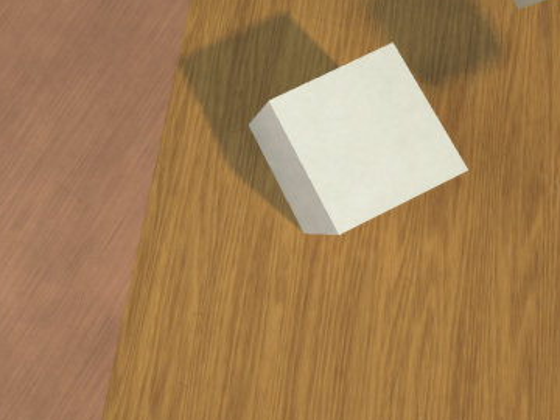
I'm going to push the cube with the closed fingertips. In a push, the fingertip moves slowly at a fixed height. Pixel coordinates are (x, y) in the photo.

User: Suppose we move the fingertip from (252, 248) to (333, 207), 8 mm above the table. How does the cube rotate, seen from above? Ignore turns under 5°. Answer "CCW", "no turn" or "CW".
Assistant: CCW
